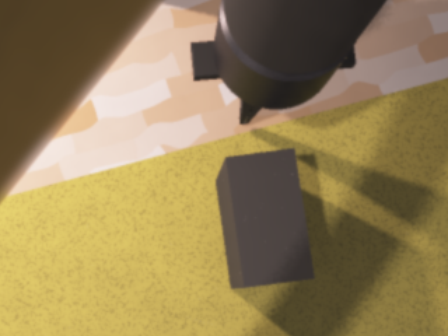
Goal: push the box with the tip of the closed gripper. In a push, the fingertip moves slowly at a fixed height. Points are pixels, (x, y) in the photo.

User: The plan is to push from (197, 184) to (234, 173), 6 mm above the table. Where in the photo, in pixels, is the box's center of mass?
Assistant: (259, 224)

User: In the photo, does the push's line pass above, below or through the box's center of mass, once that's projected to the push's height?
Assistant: Above it

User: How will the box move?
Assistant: It slides, and turns clockwise by about 25° (seen from above).
